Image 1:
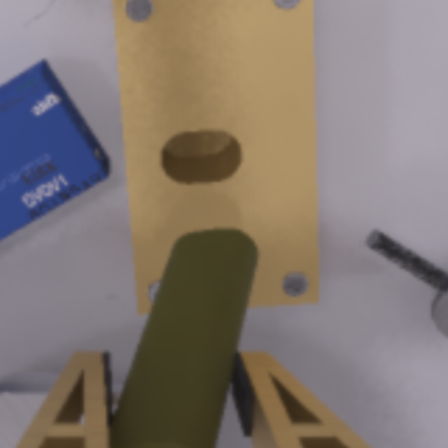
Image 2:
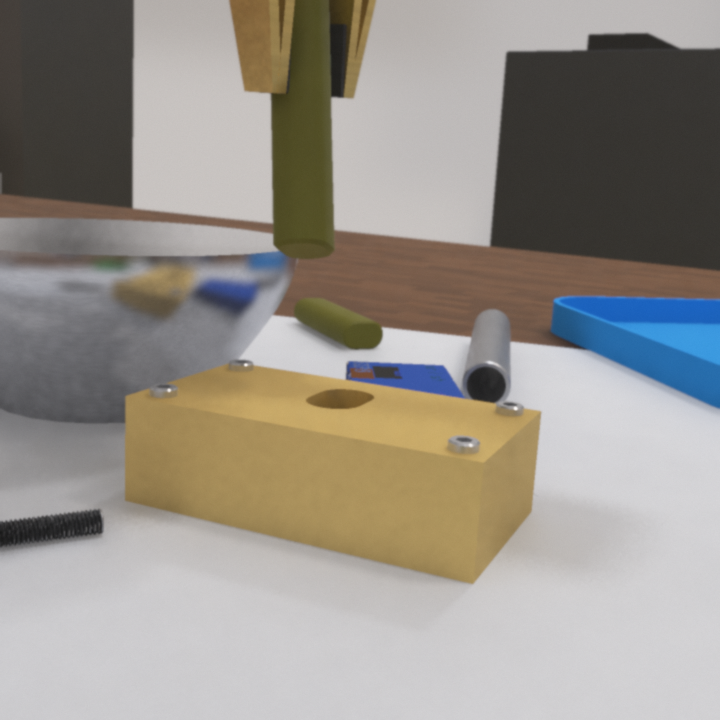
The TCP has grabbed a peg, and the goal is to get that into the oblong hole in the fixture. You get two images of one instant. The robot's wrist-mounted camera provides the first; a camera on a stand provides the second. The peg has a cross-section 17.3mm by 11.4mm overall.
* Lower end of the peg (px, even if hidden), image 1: (215, 251)
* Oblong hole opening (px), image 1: (201, 157)
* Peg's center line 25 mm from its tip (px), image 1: (192, 331)
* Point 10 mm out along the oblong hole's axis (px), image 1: (204, 171)
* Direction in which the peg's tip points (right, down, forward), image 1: [0.27, -0.50, 0.82]
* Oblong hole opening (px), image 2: (340, 398)
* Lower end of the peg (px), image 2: (304, 251)
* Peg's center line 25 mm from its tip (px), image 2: (302, 136)
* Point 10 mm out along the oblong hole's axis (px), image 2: (342, 352)
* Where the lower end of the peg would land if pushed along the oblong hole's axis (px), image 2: (298, 391)
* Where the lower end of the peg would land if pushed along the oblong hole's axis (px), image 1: (204, 200)
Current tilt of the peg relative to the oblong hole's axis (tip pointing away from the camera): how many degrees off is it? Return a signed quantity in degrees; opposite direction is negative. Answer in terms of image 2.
-18
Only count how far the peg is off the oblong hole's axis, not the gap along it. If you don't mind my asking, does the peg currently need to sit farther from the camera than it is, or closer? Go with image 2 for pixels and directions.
closer
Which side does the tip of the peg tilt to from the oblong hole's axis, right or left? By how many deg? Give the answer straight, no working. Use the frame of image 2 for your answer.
4° right
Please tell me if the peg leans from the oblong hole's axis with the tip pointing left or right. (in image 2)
Right
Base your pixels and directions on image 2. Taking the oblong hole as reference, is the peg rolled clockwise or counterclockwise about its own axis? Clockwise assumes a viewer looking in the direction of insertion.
Counterclockwise
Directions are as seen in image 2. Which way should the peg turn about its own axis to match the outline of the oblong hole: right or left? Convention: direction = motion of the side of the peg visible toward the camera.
Left
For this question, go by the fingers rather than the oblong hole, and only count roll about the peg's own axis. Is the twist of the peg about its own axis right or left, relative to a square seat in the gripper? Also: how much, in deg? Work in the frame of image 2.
20° right
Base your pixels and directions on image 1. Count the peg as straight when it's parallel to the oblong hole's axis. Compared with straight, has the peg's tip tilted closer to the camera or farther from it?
Closer to the camera.
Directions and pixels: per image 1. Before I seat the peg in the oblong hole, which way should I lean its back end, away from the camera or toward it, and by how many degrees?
Toward the camera, by 10 degrees.
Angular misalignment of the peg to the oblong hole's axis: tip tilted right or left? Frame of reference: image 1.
Right
